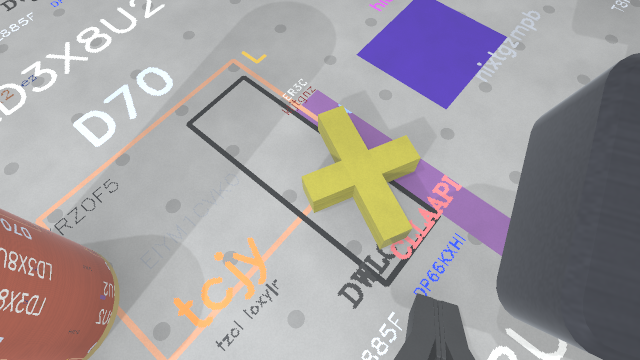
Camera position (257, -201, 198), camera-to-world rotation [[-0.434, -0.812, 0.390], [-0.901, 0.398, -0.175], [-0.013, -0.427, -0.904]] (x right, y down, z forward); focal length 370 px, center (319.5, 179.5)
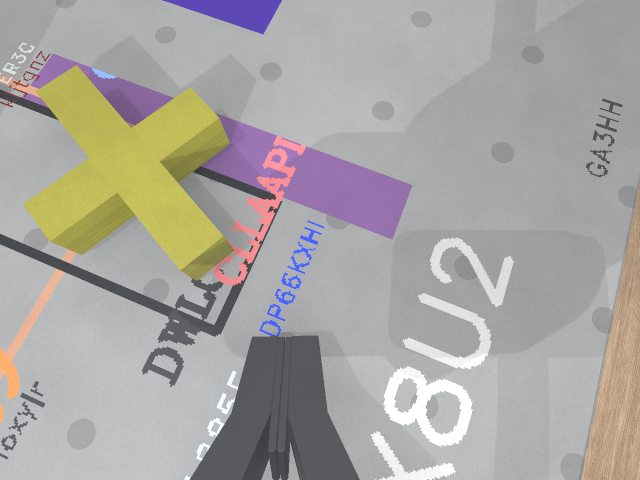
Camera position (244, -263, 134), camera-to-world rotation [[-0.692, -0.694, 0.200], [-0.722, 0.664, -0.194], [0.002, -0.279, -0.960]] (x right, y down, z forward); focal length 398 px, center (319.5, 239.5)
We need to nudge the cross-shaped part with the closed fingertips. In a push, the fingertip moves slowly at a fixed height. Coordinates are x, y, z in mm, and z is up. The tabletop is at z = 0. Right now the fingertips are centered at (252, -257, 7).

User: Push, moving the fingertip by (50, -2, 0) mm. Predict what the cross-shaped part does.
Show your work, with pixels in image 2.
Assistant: The push goes from (286, 351) to (189, 233).
In image 2, it goes mostly up.
The center of mass is at (135, 171).
The push's line passes through the center of mass.
Pushing up, through the center of mass, slides it with almost no turn.
Answer: It slides along with almost no turn.

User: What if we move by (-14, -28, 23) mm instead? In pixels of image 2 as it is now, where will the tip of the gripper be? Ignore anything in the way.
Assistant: (395, 314)

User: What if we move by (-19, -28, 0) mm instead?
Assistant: (392, 332)

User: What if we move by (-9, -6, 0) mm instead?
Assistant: (320, 359)

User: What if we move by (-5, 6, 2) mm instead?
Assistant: (282, 377)
